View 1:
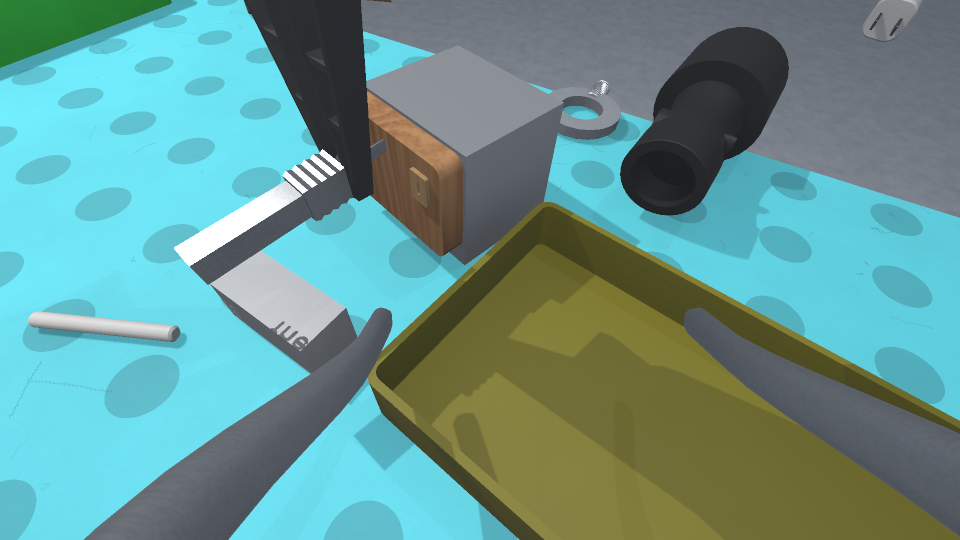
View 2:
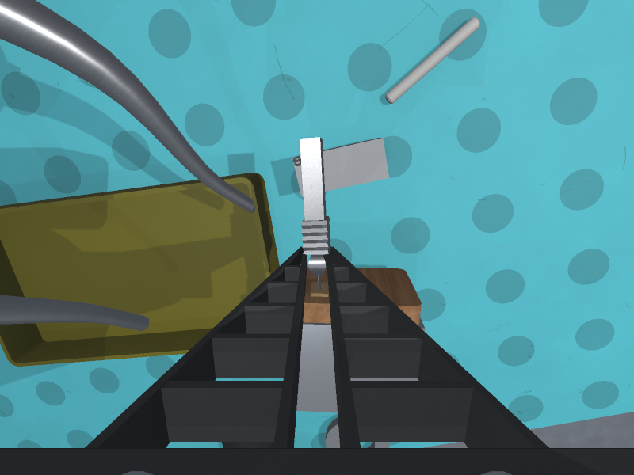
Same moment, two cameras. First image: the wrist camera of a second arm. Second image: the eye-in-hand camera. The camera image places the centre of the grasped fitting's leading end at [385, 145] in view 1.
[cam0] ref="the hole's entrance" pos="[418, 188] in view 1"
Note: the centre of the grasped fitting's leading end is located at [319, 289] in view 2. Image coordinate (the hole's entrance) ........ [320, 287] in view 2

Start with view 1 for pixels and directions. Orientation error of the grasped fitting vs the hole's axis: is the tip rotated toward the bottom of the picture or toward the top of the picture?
Up

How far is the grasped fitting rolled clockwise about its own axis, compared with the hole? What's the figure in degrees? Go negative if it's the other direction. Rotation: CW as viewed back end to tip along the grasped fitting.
3

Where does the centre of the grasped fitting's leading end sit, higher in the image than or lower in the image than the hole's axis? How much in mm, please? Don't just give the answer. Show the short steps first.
Tip at [385, 145], hole at [418, 188]
Gap along the axis ≈ 9.0 mm
Pushed straight in, it lands at [410, 132]
Its miss has a component of 53.1 px toward the top of the picture
Scale that way ≈ 3.35 px/mm
Offset = 53.1 / 3.35 = 15.9 mm
So: 15.9 mm higher

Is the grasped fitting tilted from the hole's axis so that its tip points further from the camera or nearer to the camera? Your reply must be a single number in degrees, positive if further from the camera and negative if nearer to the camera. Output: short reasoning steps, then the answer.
If it were straight, the grasped fitting would be seen about 66° from end-on
It's seen about 66° from end-on
Its back end leans 66 - 66 = 0°
So: 0

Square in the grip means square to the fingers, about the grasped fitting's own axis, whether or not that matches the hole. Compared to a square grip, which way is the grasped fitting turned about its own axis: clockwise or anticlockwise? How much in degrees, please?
7° clockwise

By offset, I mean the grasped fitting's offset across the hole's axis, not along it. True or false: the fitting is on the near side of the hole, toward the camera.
True

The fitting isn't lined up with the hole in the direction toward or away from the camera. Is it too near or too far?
Too near
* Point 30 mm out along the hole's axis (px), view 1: [338, 233]
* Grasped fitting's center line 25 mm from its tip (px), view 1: [310, 192]
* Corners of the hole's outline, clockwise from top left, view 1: [416, 182], [418, 184], [419, 195], [417, 193]
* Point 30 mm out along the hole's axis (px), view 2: [320, 224]
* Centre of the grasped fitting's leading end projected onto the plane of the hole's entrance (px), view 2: [319, 310]
